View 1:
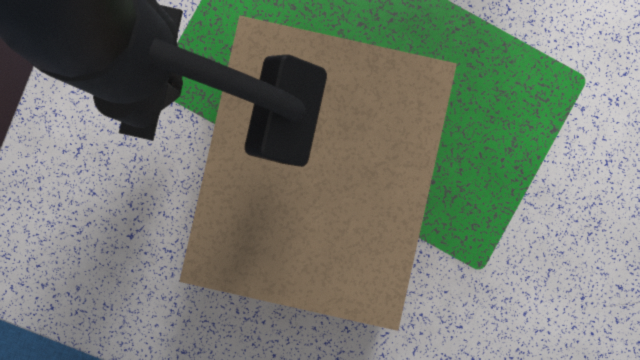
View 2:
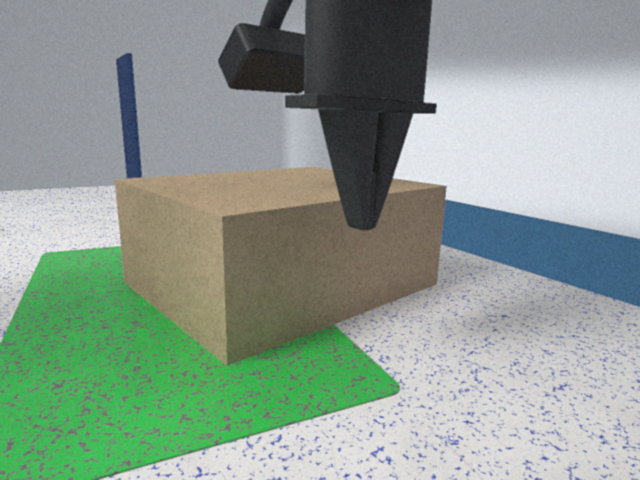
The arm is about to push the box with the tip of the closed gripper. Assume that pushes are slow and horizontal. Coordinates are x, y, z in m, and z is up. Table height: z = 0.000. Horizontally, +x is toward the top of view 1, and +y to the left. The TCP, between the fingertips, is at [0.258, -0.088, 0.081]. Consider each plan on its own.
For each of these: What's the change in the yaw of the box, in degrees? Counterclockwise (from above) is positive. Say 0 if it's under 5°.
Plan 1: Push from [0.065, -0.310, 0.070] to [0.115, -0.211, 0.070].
-19
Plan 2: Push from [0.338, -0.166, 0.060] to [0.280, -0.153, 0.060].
10
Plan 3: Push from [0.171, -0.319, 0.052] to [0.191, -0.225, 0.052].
0
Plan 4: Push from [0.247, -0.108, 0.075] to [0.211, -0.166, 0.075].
0
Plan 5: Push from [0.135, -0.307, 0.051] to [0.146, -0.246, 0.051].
-6
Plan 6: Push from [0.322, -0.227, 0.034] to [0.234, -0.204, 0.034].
0
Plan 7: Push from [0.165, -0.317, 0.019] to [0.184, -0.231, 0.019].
0
